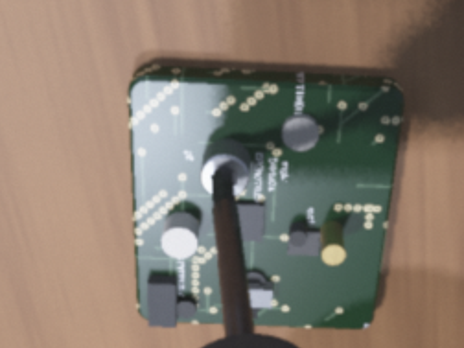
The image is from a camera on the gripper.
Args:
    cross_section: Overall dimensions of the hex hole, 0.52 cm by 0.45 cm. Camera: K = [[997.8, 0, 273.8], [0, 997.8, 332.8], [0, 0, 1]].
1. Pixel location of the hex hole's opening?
(224, 178)
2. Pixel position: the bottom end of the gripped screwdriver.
(221, 178)
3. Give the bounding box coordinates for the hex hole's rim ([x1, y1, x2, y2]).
[212, 165, 237, 189]
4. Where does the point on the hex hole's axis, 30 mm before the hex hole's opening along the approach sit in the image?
(217, 273)
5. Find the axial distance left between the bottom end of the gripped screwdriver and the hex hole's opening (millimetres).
1.8 mm
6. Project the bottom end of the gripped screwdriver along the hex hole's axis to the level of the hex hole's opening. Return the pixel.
(221, 173)
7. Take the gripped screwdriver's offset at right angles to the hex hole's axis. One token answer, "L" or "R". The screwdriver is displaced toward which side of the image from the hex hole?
L
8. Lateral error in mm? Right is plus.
-0.6 mm
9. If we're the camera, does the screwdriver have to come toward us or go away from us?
away from us
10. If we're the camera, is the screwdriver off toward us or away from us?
toward us
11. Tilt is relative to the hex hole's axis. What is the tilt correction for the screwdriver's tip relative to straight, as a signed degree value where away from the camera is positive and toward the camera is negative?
+2°
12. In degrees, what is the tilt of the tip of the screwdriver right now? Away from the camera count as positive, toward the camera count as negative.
-2°
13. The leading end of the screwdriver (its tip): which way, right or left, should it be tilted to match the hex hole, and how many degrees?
Right, 6°
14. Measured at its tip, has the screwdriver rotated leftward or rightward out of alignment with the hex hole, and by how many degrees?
Leftward, 6°
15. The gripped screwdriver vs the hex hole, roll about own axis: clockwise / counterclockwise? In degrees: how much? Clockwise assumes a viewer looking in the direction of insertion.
counterclockwise, 3°
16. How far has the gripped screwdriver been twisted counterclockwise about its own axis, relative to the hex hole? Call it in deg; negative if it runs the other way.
3
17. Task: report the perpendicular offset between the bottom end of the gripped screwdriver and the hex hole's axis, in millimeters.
1.0 mm
